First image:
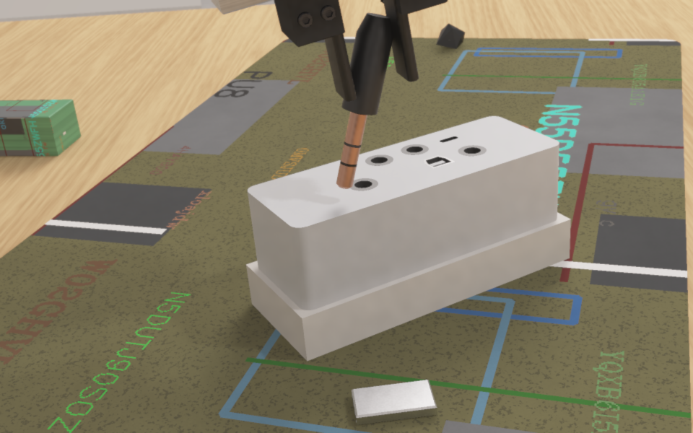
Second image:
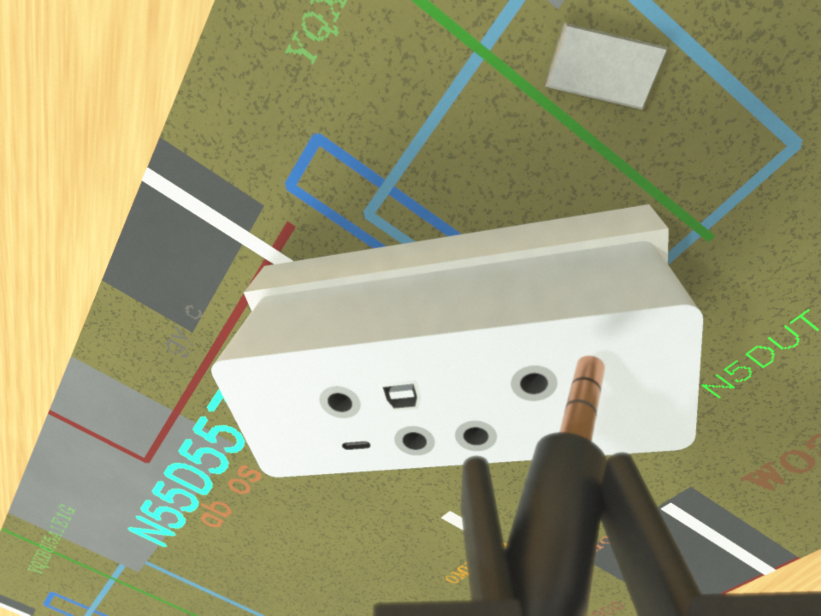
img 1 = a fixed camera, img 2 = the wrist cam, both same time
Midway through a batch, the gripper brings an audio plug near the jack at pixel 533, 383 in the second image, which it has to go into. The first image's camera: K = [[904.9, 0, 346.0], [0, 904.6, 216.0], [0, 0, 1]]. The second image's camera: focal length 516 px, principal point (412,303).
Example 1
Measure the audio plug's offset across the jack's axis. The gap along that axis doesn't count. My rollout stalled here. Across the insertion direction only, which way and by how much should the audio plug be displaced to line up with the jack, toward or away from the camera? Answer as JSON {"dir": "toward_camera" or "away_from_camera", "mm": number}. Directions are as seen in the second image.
{"dir": "away_from_camera", "mm": 8}
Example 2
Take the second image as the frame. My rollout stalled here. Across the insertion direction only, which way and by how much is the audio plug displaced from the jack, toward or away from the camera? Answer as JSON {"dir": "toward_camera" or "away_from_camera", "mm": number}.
{"dir": "toward_camera", "mm": 8}
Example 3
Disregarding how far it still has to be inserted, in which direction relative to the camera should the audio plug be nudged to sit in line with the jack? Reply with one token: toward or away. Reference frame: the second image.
away
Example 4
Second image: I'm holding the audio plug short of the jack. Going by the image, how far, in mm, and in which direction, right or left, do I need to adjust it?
14 mm, left
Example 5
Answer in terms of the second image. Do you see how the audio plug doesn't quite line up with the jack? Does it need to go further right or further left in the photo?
It needs to go further left.
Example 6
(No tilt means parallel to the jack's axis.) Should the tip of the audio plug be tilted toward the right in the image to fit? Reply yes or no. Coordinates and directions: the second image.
no
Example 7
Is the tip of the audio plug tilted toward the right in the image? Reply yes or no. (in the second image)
yes
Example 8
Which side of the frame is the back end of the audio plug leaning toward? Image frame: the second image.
Left
